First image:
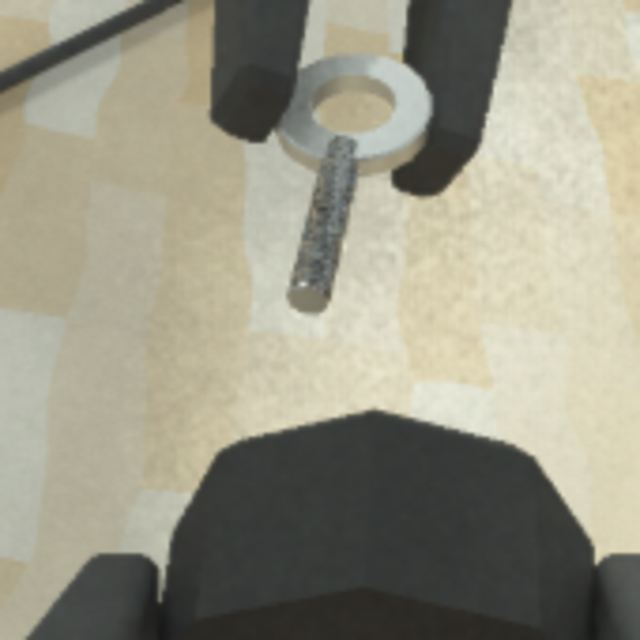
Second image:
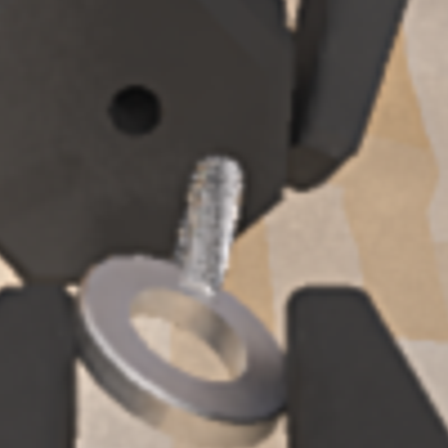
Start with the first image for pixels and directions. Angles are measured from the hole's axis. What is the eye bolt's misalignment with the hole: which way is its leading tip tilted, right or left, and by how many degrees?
Left, 7 degrees
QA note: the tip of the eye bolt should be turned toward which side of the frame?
Right
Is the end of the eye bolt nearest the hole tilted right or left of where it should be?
left
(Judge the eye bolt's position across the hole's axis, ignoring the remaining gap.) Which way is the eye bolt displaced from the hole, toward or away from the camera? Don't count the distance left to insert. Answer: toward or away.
toward
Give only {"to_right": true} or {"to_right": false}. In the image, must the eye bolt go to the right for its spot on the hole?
{"to_right": true}
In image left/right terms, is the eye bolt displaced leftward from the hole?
Yes
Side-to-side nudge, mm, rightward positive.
5.9 mm
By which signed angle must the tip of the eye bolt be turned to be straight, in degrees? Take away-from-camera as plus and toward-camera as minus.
+3°
